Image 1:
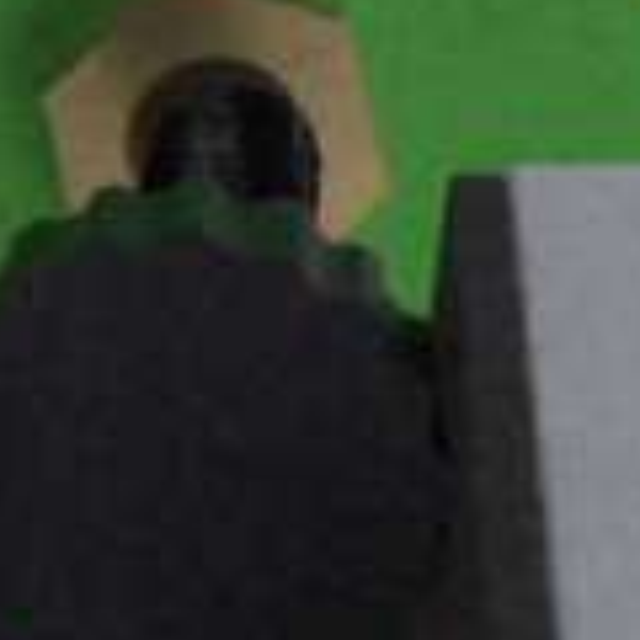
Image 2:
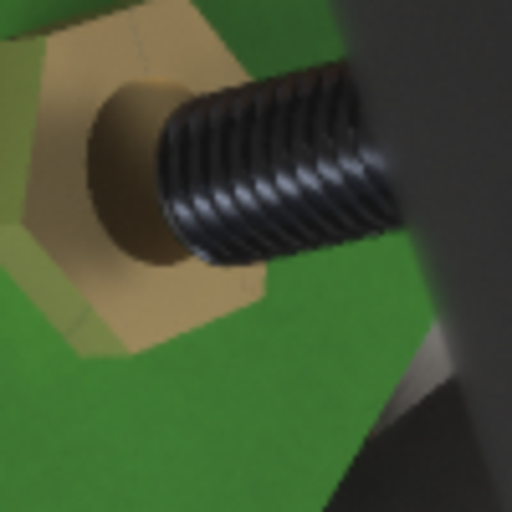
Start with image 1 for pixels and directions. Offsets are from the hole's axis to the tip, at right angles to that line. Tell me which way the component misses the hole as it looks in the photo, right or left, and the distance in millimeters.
Right, 0.8 millimeters
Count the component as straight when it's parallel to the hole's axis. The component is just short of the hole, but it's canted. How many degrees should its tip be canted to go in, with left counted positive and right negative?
+6°
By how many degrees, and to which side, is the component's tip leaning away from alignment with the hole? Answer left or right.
6 degrees, right
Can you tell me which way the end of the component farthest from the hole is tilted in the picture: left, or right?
Left
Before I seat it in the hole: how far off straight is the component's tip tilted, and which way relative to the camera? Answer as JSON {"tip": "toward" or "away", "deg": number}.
{"tip": "away", "deg": 2}
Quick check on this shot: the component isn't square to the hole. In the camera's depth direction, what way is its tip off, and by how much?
Away from the camera, 2°
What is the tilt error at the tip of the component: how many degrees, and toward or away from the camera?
2° away from the camera
